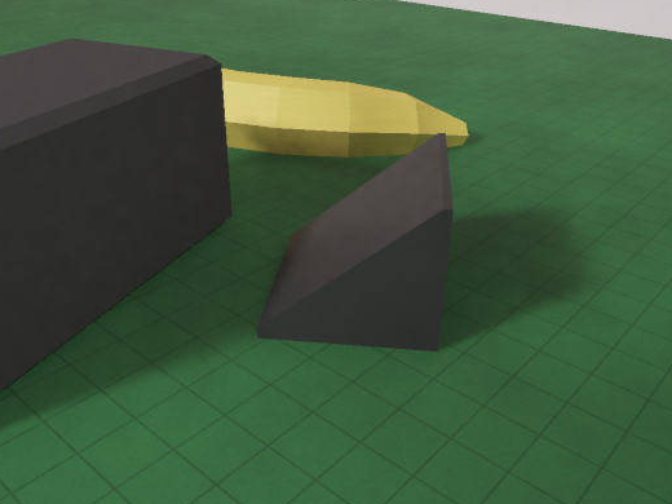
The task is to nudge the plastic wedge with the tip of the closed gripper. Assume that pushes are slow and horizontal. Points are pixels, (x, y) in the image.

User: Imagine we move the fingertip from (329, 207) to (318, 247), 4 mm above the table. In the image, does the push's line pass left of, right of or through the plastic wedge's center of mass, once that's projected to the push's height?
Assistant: Left of it

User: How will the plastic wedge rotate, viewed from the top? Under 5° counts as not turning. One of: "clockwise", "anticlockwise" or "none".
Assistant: anticlockwise
